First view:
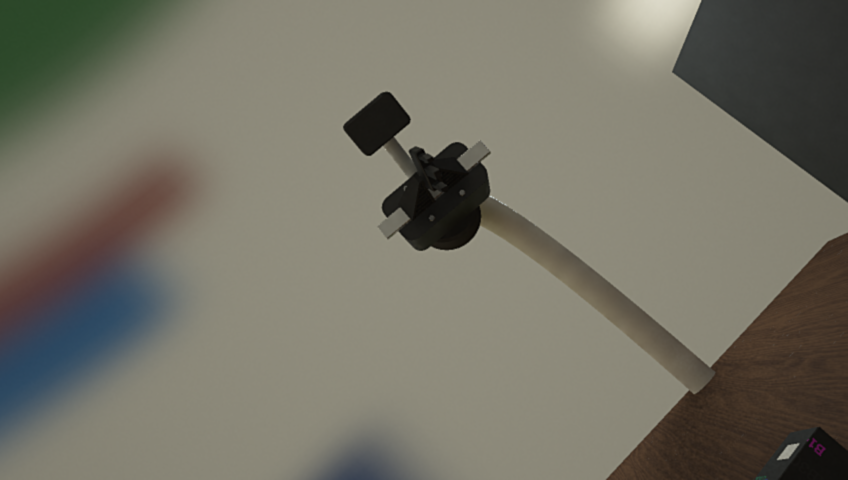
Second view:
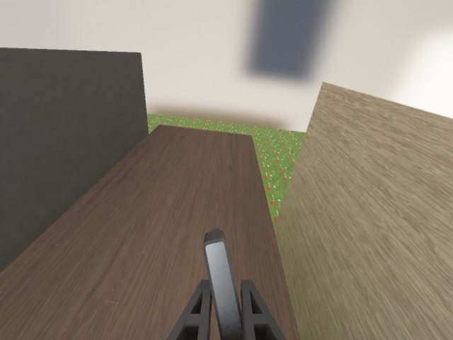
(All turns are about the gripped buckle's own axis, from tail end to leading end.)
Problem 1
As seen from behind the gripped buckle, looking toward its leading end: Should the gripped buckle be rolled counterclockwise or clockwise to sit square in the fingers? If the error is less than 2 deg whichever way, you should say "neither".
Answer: Clockwise
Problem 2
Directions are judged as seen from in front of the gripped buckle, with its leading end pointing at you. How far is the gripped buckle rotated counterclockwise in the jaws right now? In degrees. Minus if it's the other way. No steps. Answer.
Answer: -12
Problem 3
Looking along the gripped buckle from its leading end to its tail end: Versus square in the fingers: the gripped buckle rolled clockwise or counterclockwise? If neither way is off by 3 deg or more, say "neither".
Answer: Clockwise
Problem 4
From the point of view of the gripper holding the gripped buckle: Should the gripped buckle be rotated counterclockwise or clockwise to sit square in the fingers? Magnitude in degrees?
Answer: Clockwise, 12 deg
